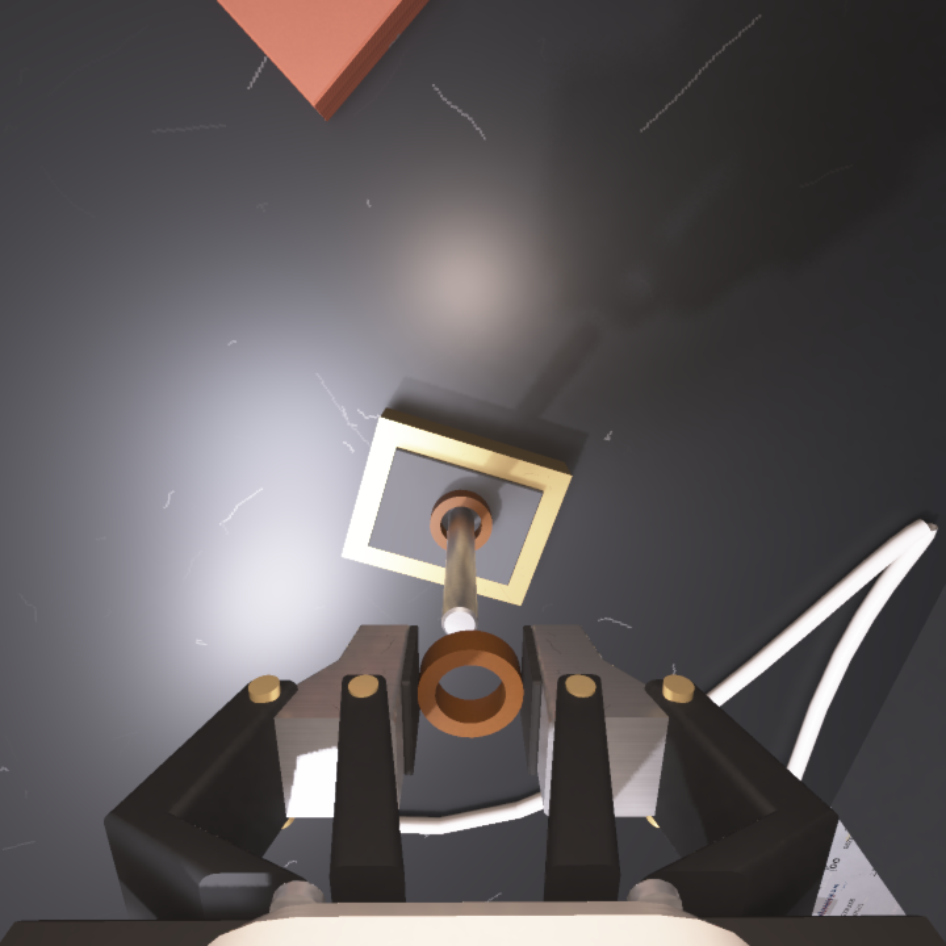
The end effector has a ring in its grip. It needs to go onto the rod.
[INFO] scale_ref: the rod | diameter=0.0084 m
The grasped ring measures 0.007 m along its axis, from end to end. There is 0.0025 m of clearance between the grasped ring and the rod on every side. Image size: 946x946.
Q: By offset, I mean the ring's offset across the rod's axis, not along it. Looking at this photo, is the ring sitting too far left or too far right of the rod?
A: It's sitting too far right.
